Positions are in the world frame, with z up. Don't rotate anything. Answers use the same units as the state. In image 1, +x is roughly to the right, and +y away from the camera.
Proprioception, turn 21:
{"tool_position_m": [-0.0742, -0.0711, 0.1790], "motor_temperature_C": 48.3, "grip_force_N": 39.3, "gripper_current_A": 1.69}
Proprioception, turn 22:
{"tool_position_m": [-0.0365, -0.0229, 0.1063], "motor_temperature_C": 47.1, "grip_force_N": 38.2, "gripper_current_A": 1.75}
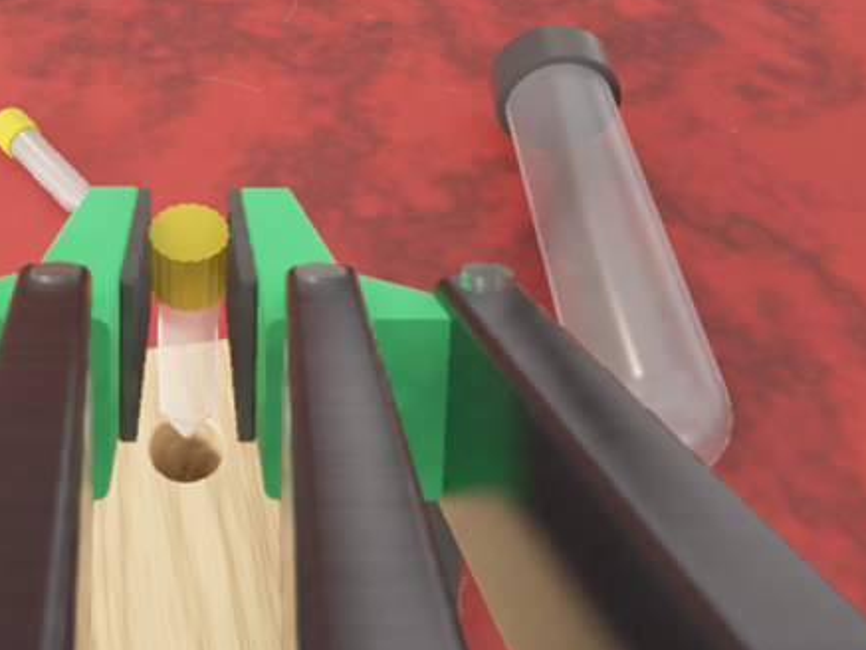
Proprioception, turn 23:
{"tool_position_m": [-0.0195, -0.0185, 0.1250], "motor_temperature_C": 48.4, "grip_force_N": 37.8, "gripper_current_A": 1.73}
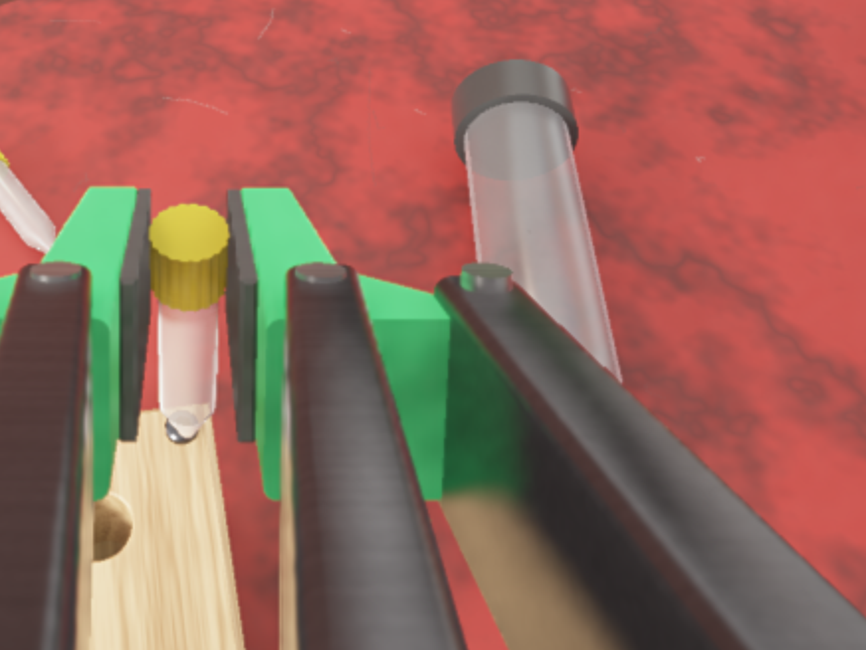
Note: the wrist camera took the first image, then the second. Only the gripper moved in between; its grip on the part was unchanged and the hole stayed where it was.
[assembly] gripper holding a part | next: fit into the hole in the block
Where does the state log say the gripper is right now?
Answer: [-0.0195, -0.0185, 0.1250]
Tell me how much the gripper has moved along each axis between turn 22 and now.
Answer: [0.0170, 0.0044, 0.0187]
